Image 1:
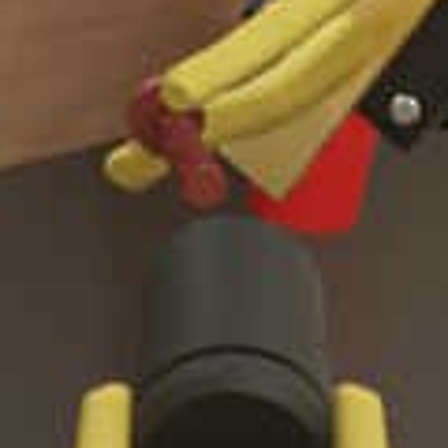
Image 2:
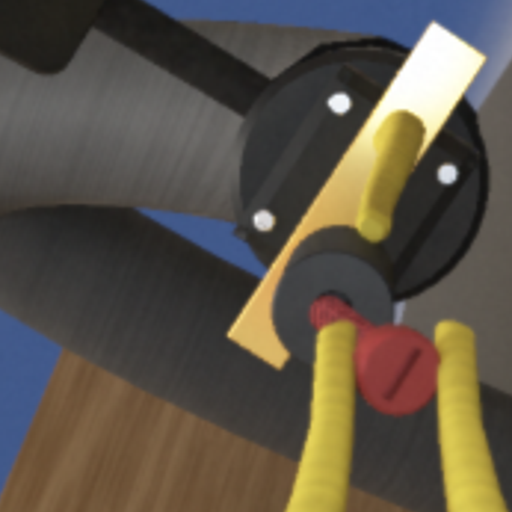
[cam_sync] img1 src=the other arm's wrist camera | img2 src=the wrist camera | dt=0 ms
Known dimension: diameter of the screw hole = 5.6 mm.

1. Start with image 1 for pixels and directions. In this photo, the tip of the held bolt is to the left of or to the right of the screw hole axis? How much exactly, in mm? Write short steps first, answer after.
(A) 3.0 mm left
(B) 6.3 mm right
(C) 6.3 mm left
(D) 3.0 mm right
Tip at [204, 187], screw hole at [231, 293]
Gap along the axis ≈ 19.1 mm
Pushed straight in, it lands at [201, 277]
Its miss has a component of 29.8 px to the left
Scale that way ≈ 10.02 px/mm
Offset = 29.8 / 10.02 = 3.0 mm
Final answer: A
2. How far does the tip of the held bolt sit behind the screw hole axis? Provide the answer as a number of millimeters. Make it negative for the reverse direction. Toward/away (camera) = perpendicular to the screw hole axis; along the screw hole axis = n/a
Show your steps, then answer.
Tip at [204, 187], screw hole at [231, 293]
Gap along the axis ≈ 19.1 mm
Pushed straight in, it lands at [201, 277]
Its miss has a component of 15.3 px toward the viewer
Scale that way ≈ 8.6 px/mm
Offset = 15.3 / 8.6 = 1.8 mm
Final answer: -1.8
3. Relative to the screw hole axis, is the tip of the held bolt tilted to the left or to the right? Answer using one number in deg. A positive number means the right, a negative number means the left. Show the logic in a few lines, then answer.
Tip at [204, 187]
30 mm back along its center line: [170, 123]
If it were straight, that would be at [207, 70]
The difference has a component of 36.7 px to the left
At about 8.17 px/mm, that's 36.7 / 8.17 = 4.5 mm
Its back end leans asin(4.5 / 30) = 9° that way, so its tip points to the right
Final answer: 9
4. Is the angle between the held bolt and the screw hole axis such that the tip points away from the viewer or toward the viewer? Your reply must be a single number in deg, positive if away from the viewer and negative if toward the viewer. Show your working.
Tip at [204, 187]
30 mm back along its center line: [170, 123]
If it were straight, that would be at [207, 70]
The difference has a component of 50.1 px away from the viewer
At about 7.49 px/mm, that's 50.1 / 7.49 = 6.7 mm
Its back end leans asin(6.7 / 30) = 13° that way, so its tip points toward the viewer
Final answer: -13
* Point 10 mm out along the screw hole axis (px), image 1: [231, 243]
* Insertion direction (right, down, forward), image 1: [0.00, 0.57, -0.82]
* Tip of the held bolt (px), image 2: [327, 313]
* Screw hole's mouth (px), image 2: [332, 311]
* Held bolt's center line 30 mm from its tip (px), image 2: [387, 361]
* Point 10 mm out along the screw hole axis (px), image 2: [329, 325]
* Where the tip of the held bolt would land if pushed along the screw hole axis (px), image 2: [333, 288]
